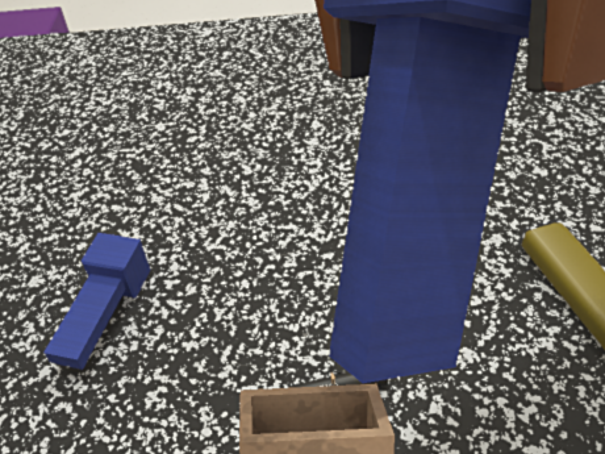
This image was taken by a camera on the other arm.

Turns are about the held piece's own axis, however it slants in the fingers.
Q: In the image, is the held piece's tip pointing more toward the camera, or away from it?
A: Away
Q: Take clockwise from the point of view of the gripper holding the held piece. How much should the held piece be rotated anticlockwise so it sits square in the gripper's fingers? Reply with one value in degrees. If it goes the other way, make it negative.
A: +12
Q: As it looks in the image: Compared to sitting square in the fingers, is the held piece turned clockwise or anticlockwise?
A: Clockwise
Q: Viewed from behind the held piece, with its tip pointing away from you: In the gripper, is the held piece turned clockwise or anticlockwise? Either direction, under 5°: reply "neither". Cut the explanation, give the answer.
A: Clockwise
